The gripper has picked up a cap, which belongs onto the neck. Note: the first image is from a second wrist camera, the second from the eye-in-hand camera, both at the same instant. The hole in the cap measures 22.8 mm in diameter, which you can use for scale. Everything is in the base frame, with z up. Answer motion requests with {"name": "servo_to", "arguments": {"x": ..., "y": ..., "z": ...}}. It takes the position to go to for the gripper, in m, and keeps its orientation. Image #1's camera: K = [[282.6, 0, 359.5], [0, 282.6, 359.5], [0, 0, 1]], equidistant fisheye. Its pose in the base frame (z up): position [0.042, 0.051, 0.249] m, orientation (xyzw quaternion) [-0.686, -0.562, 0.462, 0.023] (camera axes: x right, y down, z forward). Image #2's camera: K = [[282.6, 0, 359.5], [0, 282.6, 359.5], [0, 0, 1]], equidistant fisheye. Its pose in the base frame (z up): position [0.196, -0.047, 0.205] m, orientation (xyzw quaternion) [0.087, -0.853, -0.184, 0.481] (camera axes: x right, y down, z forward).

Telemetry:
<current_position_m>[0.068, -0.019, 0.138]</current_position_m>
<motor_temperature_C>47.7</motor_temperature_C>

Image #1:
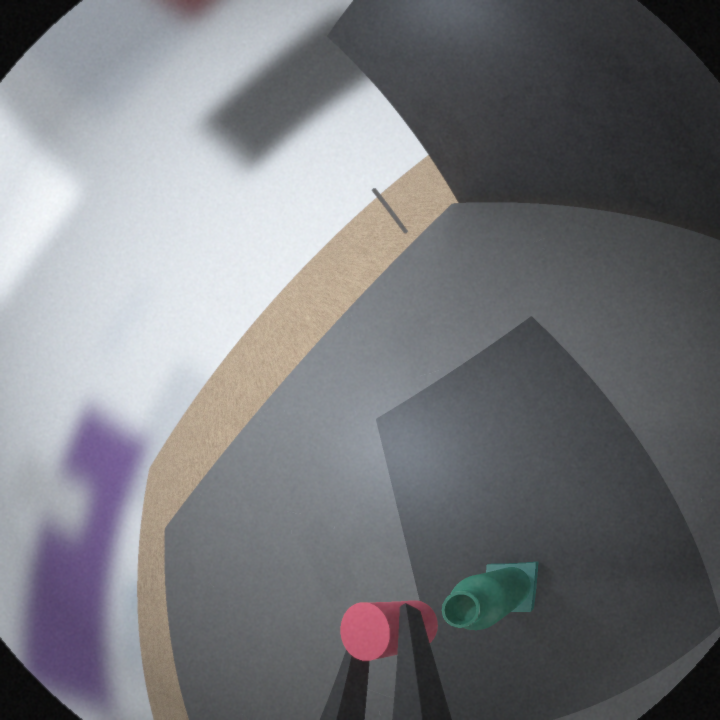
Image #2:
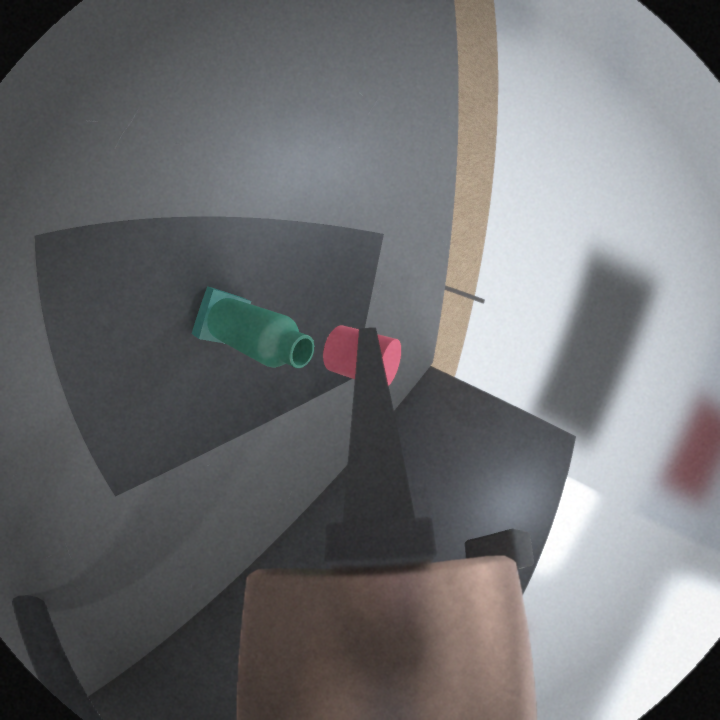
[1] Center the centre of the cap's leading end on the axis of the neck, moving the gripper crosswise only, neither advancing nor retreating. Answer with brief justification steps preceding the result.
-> Now at [0.068, -0.019, 0.138]
Move by [-0.004, 0.010, 0.001]
x: 0.068 - 0.004 = 0.064
y: -0.019 + 0.010 = -0.009
z: 0.138 + 0.001 = 0.139
Answer: {"name": "servo_to", "arguments": {"x": 0.064, "y": -0.009, "z": 0.139}}
